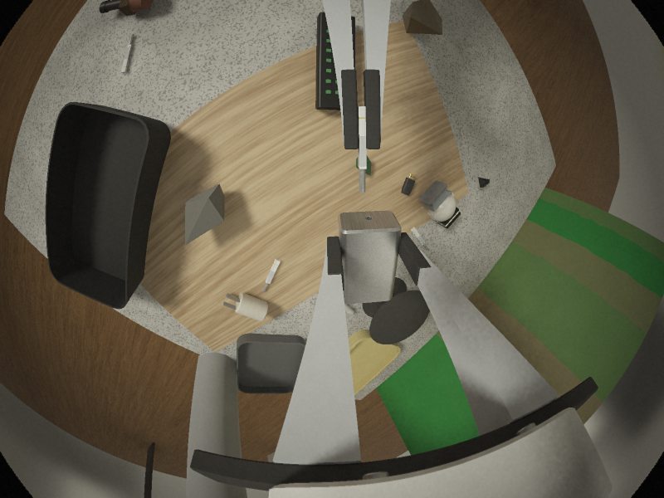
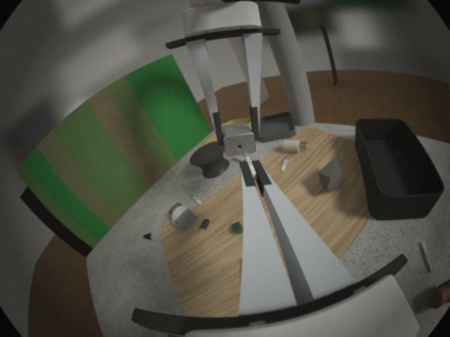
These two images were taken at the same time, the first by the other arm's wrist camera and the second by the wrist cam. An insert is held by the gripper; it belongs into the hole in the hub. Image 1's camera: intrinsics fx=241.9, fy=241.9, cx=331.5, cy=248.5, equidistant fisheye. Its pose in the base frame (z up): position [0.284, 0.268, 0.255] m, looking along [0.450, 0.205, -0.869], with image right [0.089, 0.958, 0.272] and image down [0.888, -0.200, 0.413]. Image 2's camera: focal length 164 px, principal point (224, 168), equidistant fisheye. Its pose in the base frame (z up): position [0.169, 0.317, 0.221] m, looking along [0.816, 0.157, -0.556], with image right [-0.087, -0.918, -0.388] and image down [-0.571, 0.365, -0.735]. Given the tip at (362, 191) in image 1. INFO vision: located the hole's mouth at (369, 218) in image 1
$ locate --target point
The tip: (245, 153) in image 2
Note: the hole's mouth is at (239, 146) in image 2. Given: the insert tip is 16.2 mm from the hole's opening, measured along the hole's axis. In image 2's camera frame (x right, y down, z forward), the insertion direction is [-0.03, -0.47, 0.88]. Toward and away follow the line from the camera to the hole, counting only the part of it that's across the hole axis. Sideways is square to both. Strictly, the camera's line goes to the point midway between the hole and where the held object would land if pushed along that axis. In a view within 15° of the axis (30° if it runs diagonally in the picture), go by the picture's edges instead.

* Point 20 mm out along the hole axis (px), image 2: (242, 153)

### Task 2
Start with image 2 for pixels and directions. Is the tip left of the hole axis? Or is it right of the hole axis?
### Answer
Right

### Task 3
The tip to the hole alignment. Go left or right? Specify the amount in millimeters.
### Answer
Left, 3.3 mm
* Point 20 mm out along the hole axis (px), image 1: (369, 186)
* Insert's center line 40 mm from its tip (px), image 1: (361, 121)
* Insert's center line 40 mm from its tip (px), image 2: (252, 172)
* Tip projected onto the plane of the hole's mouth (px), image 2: (243, 148)

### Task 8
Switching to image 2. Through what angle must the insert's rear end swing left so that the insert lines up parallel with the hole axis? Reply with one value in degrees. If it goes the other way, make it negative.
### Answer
0
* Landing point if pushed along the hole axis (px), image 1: (362, 216)

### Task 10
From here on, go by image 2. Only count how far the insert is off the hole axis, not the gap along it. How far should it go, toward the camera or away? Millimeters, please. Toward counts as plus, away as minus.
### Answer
+3.3 mm

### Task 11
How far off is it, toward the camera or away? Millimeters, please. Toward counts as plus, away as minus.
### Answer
-3.3 mm

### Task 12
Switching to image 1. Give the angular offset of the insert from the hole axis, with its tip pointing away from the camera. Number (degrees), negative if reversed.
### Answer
0

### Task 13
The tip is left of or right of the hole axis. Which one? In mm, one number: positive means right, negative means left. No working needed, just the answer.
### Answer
-4.2

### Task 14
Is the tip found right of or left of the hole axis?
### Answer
Left
